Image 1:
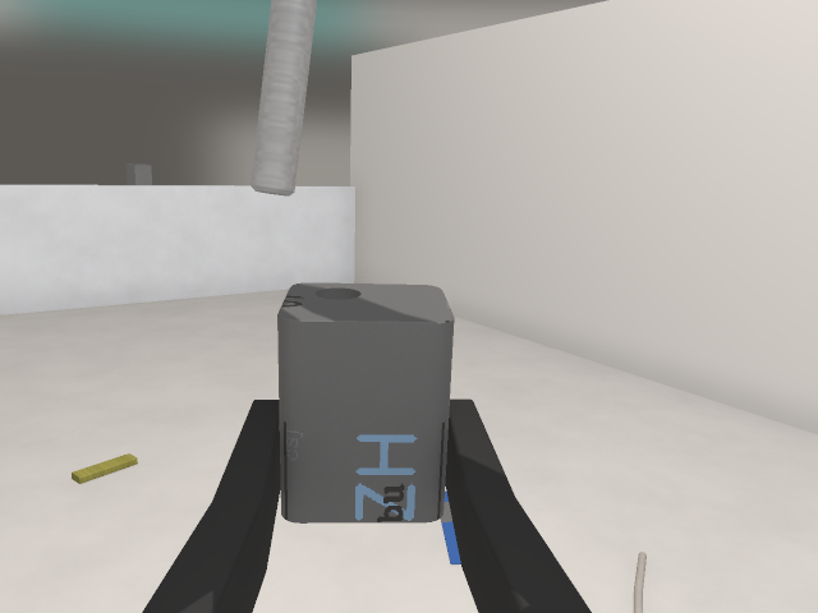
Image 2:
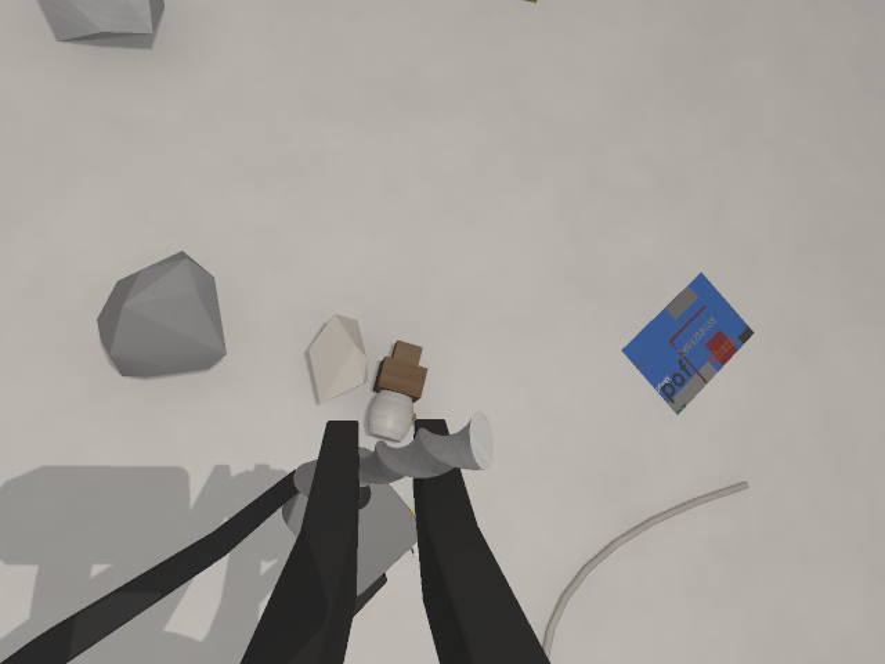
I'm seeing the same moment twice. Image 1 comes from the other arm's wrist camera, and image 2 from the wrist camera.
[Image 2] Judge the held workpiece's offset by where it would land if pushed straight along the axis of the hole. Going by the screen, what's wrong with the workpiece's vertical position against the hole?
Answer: It's high
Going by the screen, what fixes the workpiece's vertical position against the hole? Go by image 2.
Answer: Bring it lower
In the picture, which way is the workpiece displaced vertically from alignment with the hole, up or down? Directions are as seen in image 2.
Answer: Up
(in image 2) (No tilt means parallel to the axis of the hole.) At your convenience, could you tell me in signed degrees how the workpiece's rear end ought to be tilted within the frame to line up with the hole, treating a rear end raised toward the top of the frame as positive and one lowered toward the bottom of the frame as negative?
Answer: -1.9°
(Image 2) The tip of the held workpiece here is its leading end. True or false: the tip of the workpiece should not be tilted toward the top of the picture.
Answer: False
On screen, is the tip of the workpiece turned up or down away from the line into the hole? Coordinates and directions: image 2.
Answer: down
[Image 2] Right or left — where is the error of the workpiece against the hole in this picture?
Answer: Left
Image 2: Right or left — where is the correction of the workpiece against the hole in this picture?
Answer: Right
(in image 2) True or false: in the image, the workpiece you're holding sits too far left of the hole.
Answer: True
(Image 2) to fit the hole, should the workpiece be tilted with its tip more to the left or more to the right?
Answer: right
